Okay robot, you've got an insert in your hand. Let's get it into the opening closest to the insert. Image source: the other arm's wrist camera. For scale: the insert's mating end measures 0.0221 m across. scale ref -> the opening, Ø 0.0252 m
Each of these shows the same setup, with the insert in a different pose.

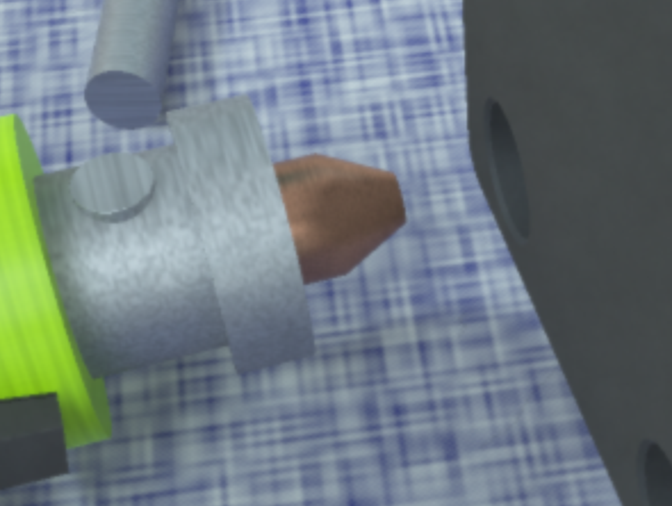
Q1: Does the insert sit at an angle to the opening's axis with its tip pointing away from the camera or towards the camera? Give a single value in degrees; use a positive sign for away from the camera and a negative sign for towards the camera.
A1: 0
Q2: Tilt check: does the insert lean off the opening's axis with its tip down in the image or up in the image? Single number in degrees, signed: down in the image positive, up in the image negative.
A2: 0
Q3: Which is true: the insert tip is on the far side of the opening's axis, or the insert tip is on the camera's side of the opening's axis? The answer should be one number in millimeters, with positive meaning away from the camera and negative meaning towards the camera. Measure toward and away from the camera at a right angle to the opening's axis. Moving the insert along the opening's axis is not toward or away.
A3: 0.0
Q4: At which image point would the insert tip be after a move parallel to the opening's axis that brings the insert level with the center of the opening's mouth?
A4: [506, 172]

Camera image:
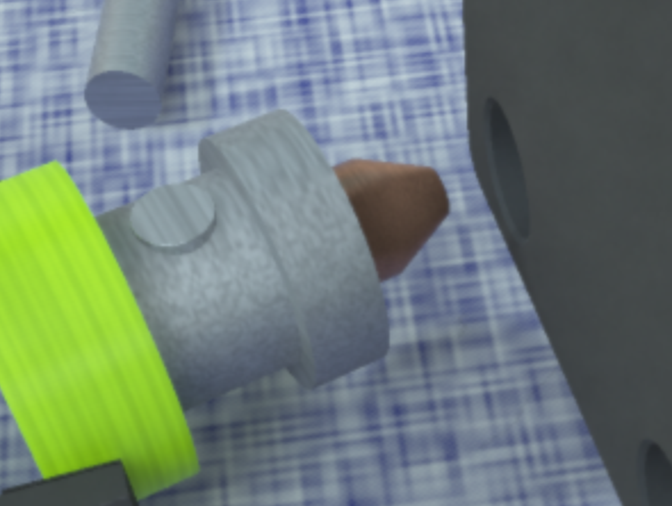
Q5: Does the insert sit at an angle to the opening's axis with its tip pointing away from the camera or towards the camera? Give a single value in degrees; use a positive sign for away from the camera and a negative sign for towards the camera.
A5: 8
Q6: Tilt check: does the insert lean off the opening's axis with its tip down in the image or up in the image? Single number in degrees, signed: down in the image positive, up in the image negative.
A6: -8
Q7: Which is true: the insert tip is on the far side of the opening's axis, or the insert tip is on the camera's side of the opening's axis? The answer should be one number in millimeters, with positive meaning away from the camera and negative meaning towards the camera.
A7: 0.3
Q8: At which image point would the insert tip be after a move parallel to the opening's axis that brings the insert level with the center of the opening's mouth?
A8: [506, 174]

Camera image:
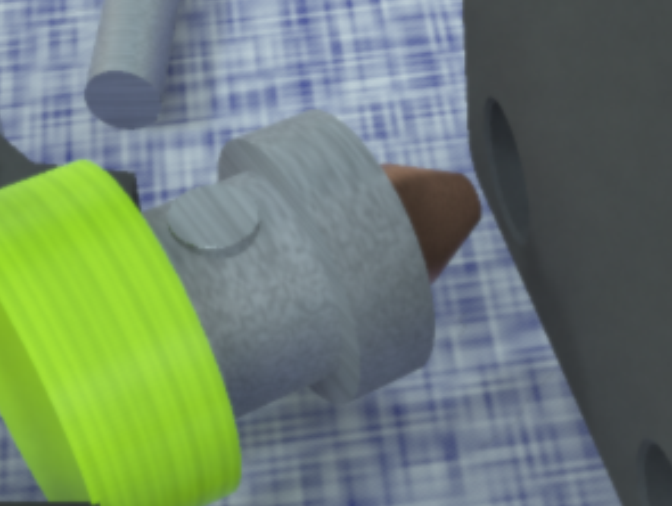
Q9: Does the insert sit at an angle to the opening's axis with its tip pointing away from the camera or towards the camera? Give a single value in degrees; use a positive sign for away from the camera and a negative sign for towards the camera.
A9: 16
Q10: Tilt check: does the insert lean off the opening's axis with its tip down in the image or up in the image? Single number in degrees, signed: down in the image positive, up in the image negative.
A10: -8
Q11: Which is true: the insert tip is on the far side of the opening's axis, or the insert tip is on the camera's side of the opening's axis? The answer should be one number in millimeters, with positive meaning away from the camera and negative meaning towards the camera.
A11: -10.1
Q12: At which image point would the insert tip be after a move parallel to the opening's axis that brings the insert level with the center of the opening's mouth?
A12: [521, 185]

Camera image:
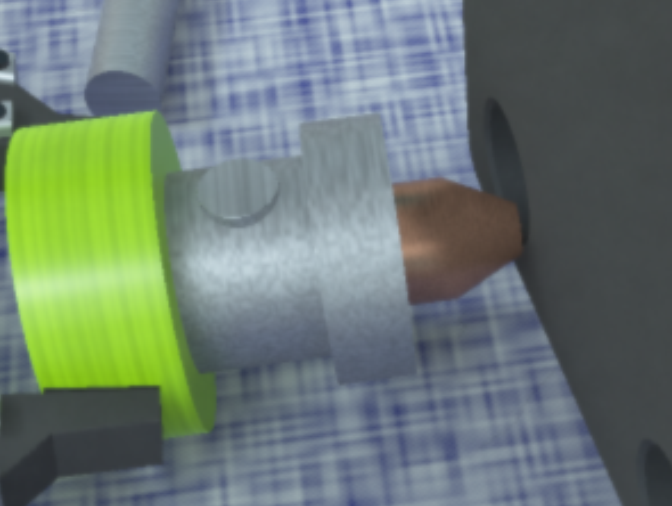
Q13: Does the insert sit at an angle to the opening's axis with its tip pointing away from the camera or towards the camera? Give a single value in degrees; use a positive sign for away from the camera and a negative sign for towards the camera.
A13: -7
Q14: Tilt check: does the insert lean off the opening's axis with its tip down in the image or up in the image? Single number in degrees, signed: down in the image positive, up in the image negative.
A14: 6
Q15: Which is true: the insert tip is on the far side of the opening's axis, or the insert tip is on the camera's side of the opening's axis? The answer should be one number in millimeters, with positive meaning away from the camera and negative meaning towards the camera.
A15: -2.9
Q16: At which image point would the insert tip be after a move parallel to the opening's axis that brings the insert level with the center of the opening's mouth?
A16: [522, 227]

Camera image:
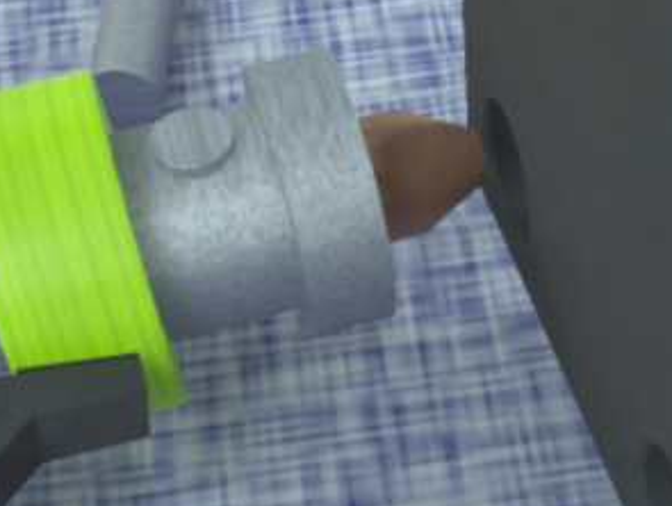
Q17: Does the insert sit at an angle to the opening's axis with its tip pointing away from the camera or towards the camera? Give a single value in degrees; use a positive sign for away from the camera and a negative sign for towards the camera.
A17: 0
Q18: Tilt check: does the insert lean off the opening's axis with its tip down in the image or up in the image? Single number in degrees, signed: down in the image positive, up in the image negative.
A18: -1
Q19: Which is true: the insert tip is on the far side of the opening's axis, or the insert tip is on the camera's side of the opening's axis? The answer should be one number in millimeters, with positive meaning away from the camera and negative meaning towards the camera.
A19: -8.3
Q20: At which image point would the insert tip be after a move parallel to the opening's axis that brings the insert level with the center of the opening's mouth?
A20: [510, 147]

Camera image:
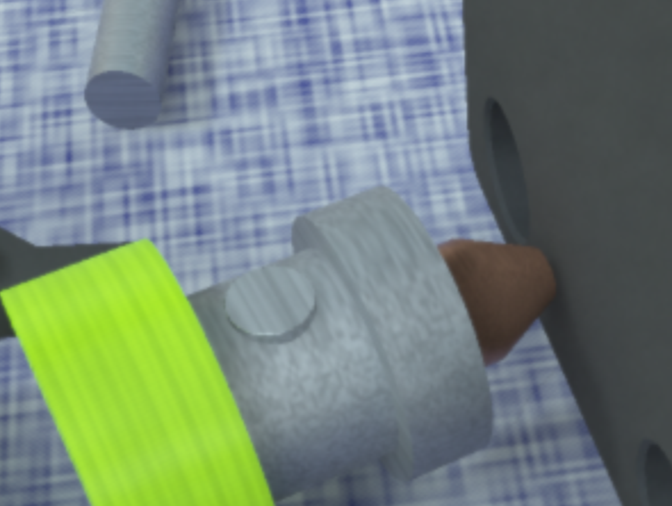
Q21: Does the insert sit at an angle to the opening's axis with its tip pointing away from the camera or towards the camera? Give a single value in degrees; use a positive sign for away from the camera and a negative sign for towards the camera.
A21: 7
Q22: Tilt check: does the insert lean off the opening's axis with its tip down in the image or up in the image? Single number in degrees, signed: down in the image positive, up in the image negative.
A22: -7
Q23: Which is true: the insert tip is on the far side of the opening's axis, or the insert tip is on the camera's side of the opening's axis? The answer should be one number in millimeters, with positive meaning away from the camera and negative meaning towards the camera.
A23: -19.8
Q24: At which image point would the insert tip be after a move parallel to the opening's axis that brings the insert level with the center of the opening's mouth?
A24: [555, 270]

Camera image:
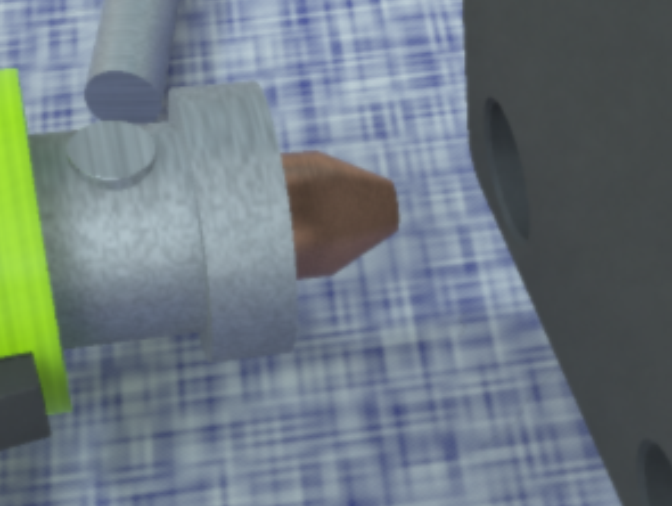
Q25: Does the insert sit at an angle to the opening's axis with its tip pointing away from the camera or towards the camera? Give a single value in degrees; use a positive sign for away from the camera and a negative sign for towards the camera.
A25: 4
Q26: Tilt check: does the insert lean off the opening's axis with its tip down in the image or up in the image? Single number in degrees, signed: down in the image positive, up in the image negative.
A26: 7
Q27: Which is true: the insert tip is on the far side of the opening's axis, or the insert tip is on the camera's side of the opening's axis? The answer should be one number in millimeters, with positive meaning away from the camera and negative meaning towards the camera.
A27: -1.8
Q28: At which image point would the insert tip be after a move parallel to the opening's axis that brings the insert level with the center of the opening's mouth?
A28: [509, 177]

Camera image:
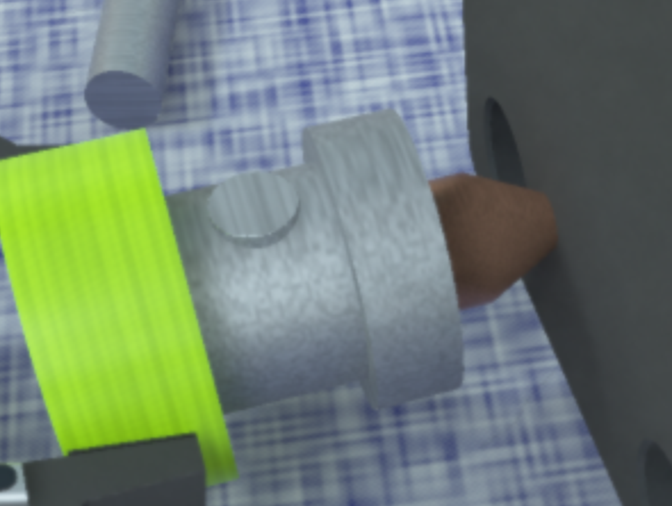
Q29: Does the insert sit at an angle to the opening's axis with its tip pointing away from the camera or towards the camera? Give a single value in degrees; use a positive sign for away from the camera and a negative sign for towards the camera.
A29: 0
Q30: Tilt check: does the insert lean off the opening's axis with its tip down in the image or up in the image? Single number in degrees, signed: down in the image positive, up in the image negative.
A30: 0
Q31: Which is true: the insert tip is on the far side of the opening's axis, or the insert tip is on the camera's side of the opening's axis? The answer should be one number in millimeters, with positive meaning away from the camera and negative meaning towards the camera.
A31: -24.2
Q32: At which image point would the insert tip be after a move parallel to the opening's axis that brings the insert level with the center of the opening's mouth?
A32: [549, 220]
